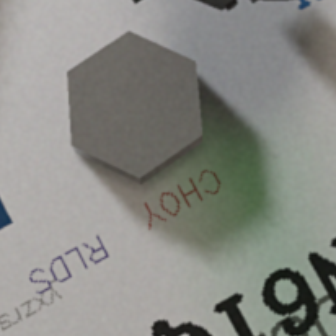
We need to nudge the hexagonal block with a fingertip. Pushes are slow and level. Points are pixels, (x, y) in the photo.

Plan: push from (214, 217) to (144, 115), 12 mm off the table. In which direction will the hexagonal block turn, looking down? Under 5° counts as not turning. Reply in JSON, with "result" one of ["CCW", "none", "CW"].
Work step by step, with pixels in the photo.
In the photo, it goes mostly up.
The center of mass is at (135, 107).
The push's line passes through the center of mass.
Pushing up, through the center of mass, slides it with almost no turn.
Answer: {"result": "none"}
